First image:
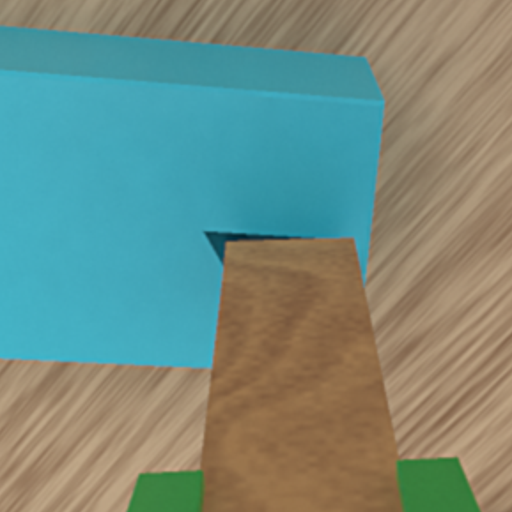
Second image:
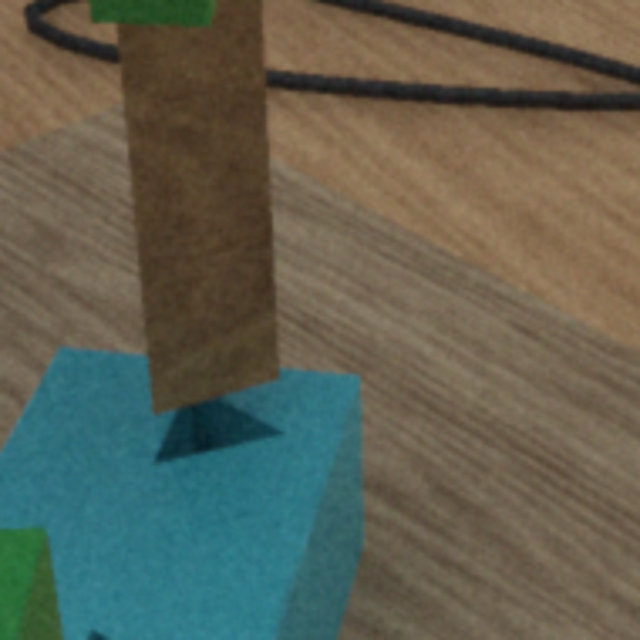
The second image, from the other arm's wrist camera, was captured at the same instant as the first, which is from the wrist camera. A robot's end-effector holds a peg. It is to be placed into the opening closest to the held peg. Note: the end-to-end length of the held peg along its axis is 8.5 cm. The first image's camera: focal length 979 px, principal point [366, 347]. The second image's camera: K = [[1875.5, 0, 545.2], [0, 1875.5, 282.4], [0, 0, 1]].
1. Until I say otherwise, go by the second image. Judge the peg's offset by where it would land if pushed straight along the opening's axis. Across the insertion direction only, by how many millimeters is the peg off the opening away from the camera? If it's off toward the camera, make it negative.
+5 mm
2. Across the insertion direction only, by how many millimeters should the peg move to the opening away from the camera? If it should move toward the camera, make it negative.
-5 mm
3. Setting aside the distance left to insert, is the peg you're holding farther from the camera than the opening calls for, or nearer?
Farther
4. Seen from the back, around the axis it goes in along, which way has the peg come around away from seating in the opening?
Counterclockwise
